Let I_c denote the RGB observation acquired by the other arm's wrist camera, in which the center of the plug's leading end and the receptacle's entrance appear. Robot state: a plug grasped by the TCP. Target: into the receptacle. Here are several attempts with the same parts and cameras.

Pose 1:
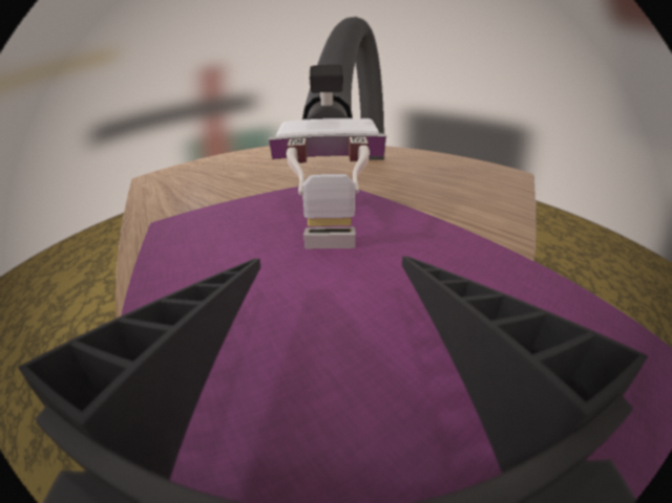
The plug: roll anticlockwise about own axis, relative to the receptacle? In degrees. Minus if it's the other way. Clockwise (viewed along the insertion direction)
0.0
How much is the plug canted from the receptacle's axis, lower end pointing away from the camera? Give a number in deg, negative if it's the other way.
0.0
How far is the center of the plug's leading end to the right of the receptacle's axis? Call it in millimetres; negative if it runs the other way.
0.0
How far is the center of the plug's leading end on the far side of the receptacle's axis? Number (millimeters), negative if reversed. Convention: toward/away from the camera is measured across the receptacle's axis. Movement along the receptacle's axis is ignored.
0.0
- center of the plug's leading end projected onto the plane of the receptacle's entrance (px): (329, 230)
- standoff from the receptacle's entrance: 5.4 mm

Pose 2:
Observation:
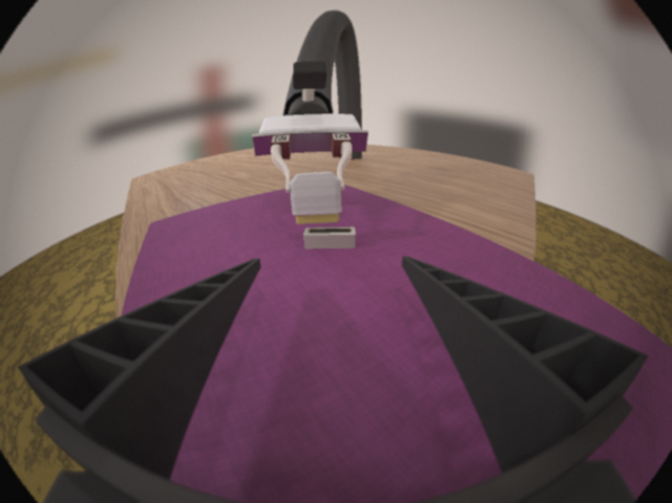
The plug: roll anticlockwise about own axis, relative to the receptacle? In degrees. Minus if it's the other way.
-1.4
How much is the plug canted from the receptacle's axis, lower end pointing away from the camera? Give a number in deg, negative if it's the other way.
-4.1
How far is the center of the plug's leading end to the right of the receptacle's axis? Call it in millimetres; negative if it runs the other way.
-9.0
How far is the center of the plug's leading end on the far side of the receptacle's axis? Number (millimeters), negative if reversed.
3.8
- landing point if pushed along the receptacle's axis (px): (318, 229)
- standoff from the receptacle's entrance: 6.5 mm

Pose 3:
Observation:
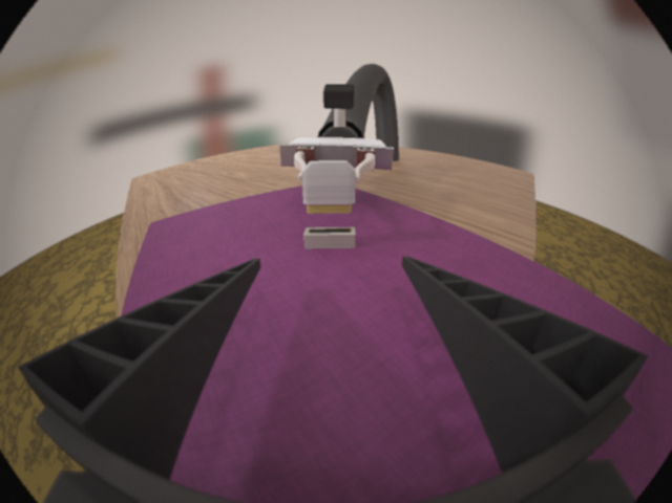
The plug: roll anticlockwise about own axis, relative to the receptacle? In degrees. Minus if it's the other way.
0.0
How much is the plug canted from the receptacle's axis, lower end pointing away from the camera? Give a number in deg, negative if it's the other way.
0.3
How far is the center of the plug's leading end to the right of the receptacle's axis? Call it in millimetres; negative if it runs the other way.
0.1
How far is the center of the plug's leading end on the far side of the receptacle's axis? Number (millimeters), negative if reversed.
0.0
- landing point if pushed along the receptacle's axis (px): (330, 230)
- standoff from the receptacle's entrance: 15.6 mm

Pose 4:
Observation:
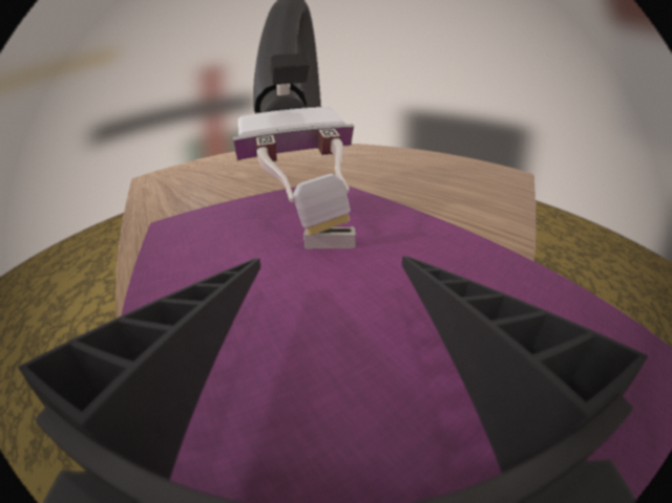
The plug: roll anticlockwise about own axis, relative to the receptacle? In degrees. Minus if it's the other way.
18.8
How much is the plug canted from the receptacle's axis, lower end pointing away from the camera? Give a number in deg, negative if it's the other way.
0.0
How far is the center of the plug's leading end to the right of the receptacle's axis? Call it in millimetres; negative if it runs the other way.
-0.5
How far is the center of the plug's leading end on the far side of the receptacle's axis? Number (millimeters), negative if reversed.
-2.5
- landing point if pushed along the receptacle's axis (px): (329, 232)
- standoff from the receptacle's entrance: 4.4 mm

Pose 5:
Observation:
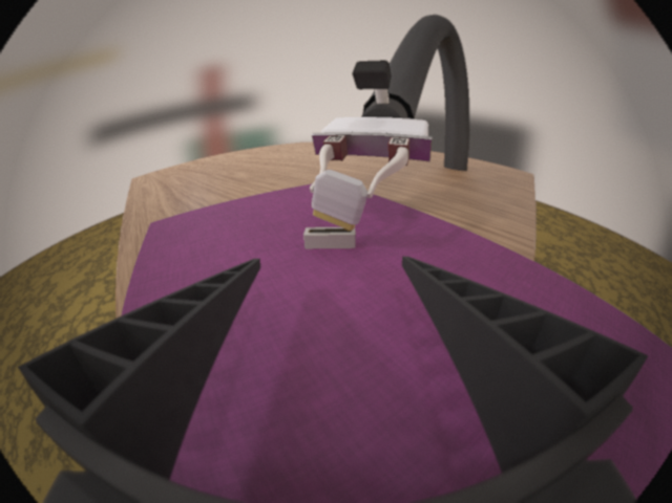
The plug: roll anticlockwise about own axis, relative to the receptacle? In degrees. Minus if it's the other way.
-21.5
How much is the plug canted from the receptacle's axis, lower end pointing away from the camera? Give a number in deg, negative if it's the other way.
17.3
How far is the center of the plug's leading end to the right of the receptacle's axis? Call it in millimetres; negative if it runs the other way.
3.1
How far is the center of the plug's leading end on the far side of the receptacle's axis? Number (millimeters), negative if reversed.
-1.0
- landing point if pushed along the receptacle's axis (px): (333, 231)
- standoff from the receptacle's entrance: 8.8 mm
